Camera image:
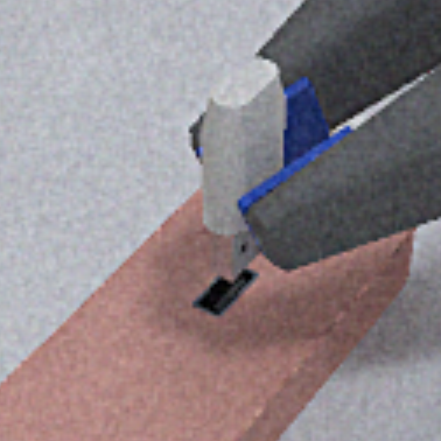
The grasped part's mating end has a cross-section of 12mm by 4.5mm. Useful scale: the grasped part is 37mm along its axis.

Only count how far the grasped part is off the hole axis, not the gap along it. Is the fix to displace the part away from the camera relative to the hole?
Yes

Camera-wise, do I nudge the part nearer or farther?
farther

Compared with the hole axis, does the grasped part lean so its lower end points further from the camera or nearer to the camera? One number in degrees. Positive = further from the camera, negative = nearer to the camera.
0

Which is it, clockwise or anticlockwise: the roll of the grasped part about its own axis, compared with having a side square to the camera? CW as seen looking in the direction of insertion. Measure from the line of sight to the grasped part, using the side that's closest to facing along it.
Clockwise

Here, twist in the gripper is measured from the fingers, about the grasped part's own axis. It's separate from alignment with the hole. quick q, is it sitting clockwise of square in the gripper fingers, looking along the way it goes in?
no

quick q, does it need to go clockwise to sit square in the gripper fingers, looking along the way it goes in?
yes

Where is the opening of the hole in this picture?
(225, 289)

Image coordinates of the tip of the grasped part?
(241, 257)

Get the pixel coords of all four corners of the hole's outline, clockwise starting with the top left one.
(233, 263), (255, 274), (218, 315), (195, 304)

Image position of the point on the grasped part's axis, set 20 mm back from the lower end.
(242, 169)

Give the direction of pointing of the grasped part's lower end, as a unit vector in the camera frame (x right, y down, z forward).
[0.02, 0.61, 0.79]

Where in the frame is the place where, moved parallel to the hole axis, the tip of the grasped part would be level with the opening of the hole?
(240, 321)
